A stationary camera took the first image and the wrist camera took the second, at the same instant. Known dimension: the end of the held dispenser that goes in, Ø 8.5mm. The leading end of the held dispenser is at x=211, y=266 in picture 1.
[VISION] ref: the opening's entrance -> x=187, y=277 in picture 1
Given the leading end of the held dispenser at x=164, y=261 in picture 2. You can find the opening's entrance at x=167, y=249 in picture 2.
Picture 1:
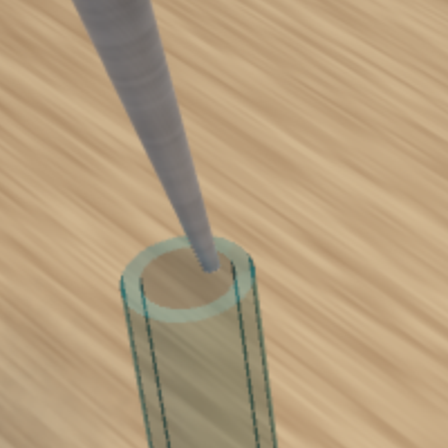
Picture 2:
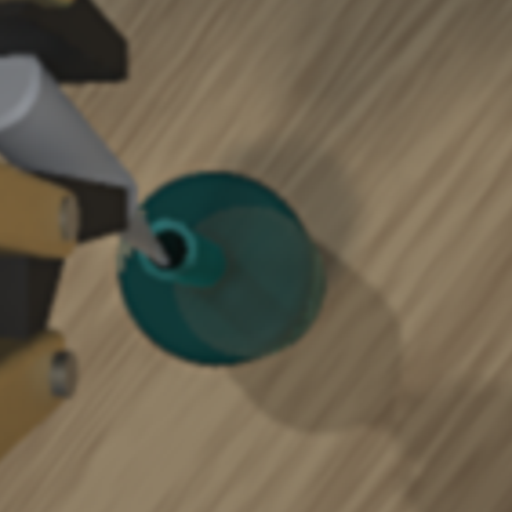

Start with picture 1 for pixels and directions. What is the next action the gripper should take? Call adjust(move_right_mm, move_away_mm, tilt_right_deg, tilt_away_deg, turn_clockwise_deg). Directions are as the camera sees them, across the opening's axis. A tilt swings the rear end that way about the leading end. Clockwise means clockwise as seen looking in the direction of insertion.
adjust(-2.4, 1.1, 10, -2, 0)
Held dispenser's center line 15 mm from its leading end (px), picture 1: x=165, y=143
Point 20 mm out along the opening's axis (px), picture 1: x=161, y=108
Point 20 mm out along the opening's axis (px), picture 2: x=146, y=241
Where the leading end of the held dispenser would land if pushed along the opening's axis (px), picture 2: x=166, y=261
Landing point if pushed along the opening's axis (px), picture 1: x=213, y=281
